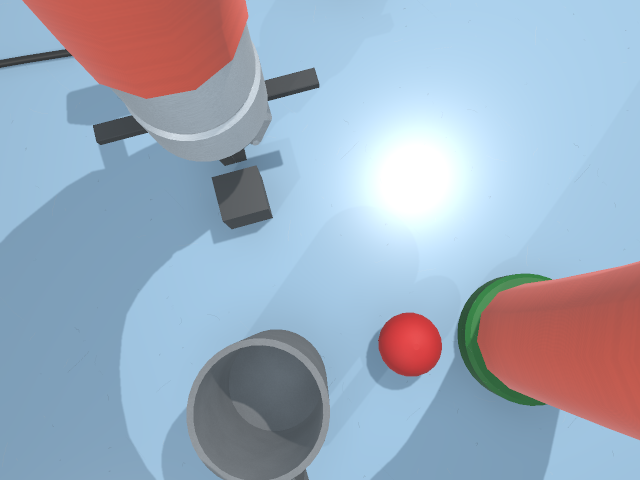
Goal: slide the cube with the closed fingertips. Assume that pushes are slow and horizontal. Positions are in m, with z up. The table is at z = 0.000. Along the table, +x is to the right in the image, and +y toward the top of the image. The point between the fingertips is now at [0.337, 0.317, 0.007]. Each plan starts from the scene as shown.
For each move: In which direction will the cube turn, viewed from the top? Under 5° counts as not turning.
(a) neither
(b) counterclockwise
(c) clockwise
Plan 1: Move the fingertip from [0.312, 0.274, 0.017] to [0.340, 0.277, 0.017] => a
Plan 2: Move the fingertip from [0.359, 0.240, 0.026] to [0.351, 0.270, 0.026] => a
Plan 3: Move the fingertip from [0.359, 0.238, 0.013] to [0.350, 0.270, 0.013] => a
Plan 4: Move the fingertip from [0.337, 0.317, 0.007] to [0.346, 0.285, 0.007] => a
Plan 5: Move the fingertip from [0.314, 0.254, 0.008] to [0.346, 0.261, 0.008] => b
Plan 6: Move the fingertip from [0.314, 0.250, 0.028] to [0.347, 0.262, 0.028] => b
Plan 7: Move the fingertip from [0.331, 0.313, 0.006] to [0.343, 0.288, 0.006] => a
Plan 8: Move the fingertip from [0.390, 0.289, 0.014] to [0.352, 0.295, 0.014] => b
